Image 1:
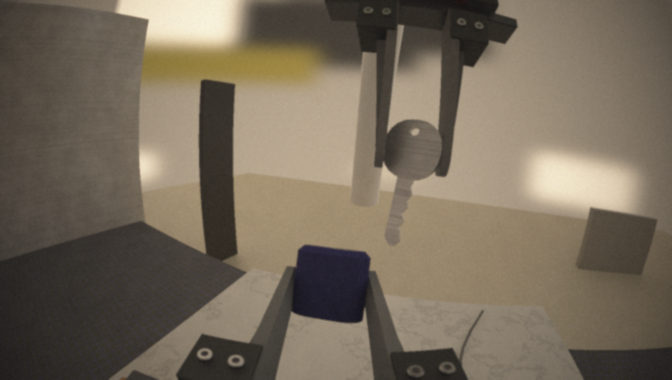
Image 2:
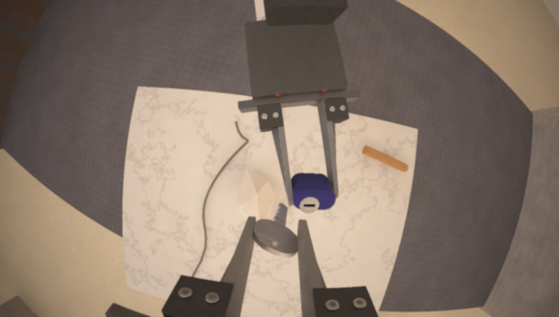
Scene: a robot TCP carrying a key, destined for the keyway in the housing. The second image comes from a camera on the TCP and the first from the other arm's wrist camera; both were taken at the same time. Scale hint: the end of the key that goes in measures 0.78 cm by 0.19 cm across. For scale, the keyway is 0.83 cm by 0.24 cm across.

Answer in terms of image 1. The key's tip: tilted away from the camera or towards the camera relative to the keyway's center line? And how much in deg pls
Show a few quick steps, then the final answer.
If it were straight, the key would be seen about 90° from end-on
It's seen about 81° from end-on
Its tail end leans 90 - 81 = 9° towards the camera, so its tip points away from the camera
Answer: away, 9°

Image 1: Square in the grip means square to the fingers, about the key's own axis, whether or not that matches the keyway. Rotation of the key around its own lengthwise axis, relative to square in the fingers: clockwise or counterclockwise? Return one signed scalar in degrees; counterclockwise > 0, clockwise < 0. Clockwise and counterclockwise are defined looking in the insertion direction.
-23

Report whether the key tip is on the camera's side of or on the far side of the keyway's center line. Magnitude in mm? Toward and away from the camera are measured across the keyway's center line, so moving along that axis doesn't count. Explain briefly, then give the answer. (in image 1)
Image 1: tip at (391, 245), keyway at (345, 249)
Image 2: tip at (282, 204), keyway at (309, 205)
Let g be the gap along the axis, d the offset away from image 1's camera, and s the offset to the right in image 1
s ≈ 19.4 mm
In image 1 it looks 3.5 mm out along the axis: 1.0 g + 0.04 d = 3.5
In image 2 it looks -5.0 mm out along the axis: 0.58 g + 0.78 d - 0.24 s = -5.0
Solving: g = 3.6 mm, d = -3.1 mm
Answer: camera's side, 3.1 mm

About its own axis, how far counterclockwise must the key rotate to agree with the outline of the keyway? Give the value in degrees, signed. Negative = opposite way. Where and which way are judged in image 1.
22

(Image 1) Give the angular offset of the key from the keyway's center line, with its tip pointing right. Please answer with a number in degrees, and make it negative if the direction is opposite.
-7

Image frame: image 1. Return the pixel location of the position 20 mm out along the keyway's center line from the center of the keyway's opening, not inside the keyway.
(350, 203)

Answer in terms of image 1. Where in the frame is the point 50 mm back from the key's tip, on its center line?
(415, 128)

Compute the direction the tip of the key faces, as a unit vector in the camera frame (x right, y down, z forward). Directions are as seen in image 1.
[-0.21, 0.98, 0.00]

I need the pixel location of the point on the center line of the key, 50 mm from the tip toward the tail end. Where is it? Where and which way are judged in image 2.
(274, 247)

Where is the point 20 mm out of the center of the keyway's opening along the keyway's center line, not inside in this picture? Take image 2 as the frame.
(313, 223)

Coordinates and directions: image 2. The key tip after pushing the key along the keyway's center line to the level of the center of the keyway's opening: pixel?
(282, 201)

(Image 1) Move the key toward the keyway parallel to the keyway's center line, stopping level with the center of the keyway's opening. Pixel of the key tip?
(390, 254)

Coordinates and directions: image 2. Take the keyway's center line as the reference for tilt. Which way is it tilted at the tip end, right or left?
right

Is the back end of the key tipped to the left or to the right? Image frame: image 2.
left

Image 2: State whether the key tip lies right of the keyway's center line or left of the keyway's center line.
left

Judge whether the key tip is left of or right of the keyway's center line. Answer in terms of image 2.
left
